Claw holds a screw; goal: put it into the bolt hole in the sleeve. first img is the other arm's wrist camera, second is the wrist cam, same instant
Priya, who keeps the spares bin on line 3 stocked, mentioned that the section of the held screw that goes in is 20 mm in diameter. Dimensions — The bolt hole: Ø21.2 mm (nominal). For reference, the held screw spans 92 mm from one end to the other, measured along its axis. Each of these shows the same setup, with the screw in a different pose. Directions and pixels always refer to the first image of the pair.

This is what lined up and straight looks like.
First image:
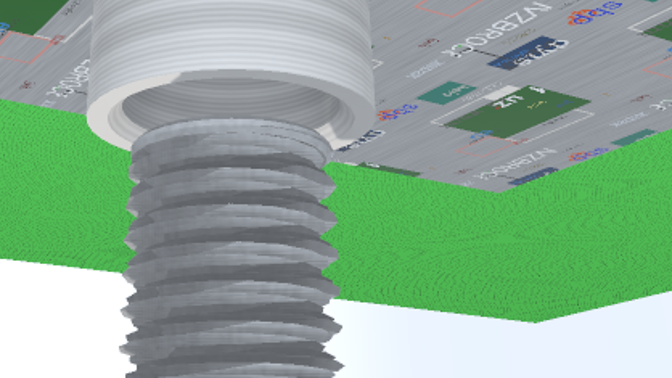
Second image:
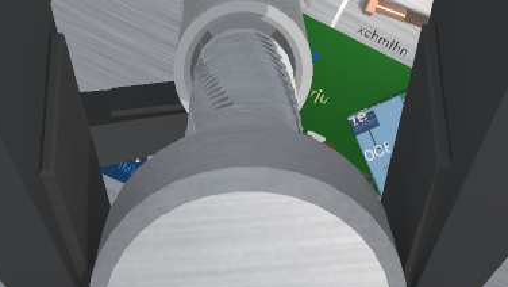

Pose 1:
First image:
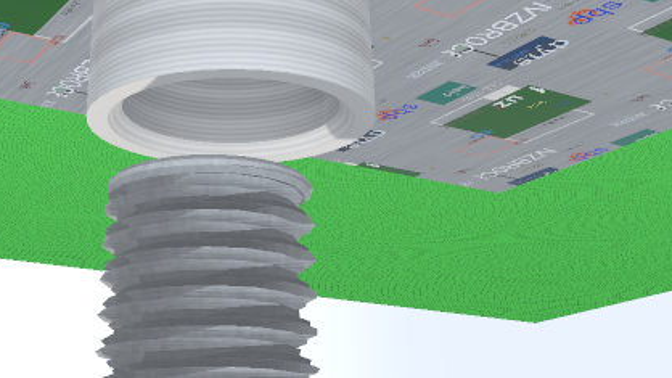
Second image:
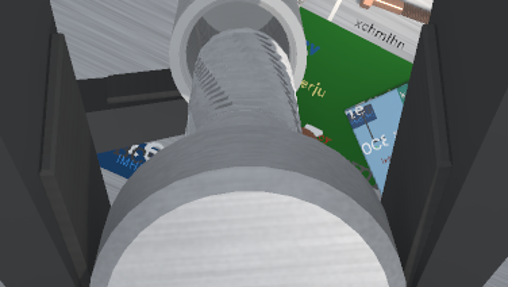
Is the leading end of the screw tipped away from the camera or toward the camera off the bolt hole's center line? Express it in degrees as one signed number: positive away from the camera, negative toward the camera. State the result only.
0
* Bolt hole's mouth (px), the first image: (231, 122)

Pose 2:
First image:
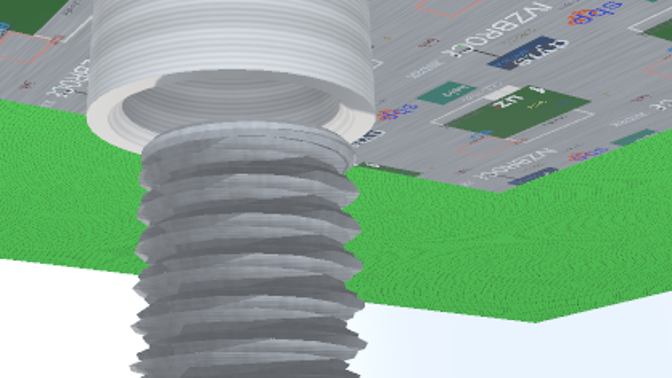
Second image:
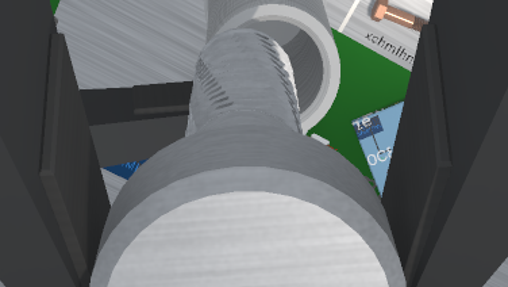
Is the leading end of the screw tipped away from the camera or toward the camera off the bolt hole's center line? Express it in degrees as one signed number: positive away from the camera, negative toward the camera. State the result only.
0
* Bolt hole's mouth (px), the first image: (231, 122)

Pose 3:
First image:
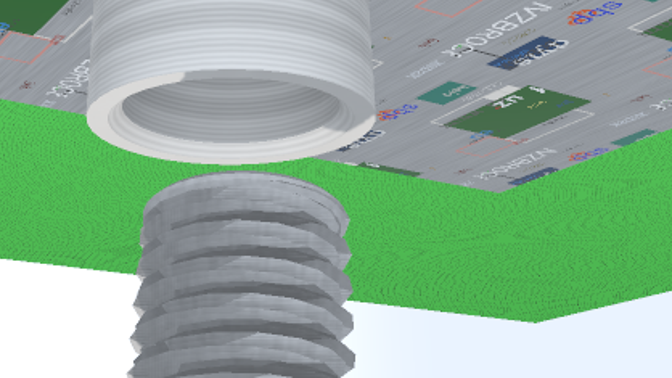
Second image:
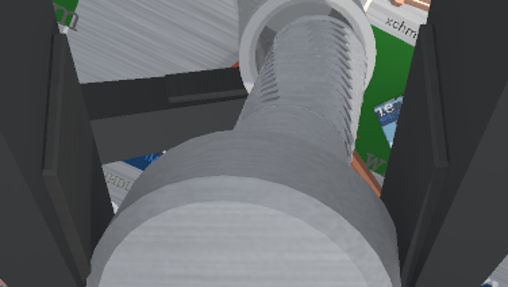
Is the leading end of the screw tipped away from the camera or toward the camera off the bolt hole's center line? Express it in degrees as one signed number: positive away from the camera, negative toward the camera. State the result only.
10
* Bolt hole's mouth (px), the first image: (231, 122)
